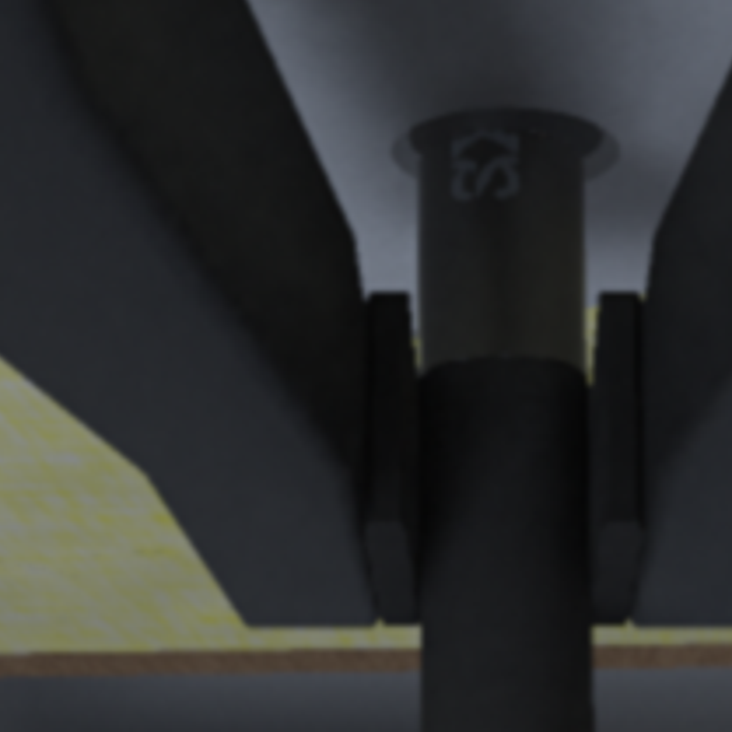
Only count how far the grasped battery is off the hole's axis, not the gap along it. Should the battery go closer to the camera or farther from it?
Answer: Farther

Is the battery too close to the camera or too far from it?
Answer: Too close

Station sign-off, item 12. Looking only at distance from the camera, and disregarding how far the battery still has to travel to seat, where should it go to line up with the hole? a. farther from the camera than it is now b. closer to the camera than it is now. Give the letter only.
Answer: a
